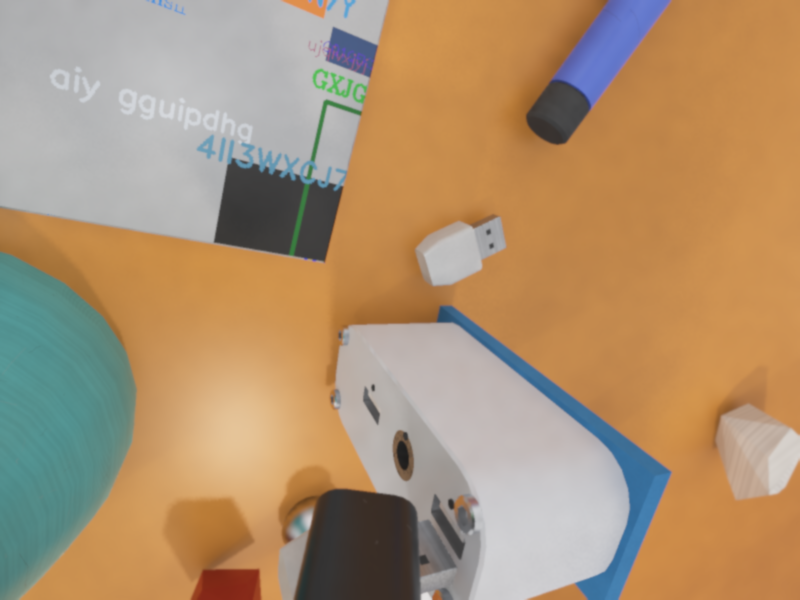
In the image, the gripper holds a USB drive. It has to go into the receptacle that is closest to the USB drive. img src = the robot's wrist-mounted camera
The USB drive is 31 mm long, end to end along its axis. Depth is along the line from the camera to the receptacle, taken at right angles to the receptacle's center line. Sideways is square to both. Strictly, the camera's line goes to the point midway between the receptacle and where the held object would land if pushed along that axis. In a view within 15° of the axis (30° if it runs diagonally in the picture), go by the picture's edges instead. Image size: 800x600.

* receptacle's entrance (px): (447, 525)
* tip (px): (441, 550)
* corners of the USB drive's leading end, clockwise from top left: (429, 518), (458, 567), (453, 585), (425, 534)
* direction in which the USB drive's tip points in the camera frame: [0.91, 0.00, 0.42]
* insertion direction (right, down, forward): [0.91, 0.00, 0.42]
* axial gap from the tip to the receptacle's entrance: 1.5 mm
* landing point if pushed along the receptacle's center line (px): (447, 548)
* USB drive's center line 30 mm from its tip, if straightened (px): (288, 589)
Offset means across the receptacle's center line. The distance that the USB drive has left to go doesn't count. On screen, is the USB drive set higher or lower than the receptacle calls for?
lower
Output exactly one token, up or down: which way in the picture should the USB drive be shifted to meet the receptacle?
up
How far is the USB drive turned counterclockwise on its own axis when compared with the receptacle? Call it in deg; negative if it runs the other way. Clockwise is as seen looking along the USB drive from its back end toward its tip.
-1
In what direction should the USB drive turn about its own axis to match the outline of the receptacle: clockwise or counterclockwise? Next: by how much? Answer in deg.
counterclockwise, 1°
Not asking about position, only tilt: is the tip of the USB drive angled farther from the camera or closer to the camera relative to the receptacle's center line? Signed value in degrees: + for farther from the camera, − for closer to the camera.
0
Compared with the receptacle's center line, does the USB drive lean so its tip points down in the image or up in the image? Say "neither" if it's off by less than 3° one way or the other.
neither
